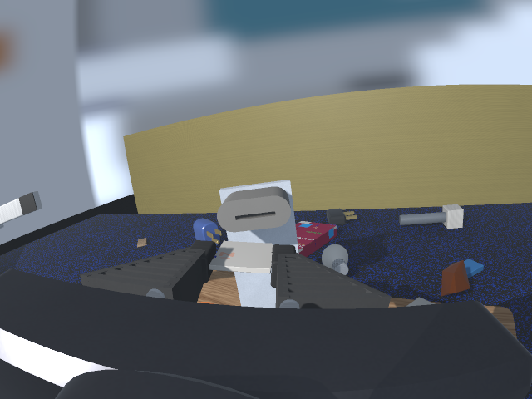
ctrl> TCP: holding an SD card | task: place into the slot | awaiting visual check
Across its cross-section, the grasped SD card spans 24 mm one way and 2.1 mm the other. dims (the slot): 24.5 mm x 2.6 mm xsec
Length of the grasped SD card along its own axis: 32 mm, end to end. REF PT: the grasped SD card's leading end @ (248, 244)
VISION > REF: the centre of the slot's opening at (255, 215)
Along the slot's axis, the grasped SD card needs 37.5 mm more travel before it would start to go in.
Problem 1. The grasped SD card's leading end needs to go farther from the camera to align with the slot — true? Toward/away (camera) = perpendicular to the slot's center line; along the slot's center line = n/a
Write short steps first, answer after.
Leading end at (248, 244), slot at (255, 215)
Gap along the axis ≈ 37.5 mm
Pushed straight in, it lands at (254, 221)
Its miss has a component of 5.4 px farther from the camera
Scale that way ≈ 1.58 px/mm
Offset = 5.4 / 1.58 = 3.4 mm
So: no
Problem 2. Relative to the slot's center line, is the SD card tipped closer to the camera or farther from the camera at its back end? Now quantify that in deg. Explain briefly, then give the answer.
Leading end at (248, 244)
30 mm back along its center line: (240, 267)
If it were straight, that would be at (241, 272)
The difference has a component of 4.0 px closer to the camera
At about 2.24 px/mm, that's 4.0 / 2.24 = 1.8 mm
Its back end leans asin(1.8 / 30) = 3° that way, so its leading end points farther from the camera
So: closer, 3 degrees
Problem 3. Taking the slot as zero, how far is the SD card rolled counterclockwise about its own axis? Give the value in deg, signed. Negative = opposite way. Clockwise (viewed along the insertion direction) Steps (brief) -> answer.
Across its leading end, its midline runs from (223, 242) to (272, 245)
Matched to the slot, that would run from (224, 246) to (272, 241)
So it's rolled about 10° clockwise
So: -10
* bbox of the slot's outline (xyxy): [235, 211, 275, 220]
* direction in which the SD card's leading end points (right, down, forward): [0.04, -0.17, 0.98]
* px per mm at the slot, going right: 1.7
